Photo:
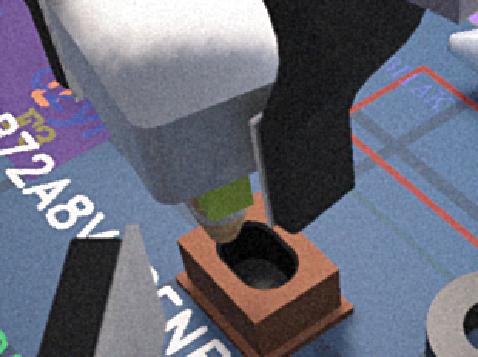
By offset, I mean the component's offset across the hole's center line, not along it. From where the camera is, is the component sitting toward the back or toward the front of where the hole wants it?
front

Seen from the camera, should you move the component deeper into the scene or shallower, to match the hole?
Deeper

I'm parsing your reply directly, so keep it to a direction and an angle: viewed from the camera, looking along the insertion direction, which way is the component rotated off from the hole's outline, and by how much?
clockwise 9°

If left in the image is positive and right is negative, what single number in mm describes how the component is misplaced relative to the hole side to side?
+6.6 mm

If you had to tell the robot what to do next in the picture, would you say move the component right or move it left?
I'd say move it right.

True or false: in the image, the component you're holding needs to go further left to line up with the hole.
False

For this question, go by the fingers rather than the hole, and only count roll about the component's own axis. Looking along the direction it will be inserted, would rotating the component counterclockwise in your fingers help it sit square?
Yes

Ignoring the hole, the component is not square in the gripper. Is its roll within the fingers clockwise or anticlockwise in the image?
Clockwise

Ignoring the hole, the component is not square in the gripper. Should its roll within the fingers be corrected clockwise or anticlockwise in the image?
Anticlockwise

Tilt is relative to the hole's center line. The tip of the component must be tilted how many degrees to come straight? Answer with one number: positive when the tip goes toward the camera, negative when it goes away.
-4°
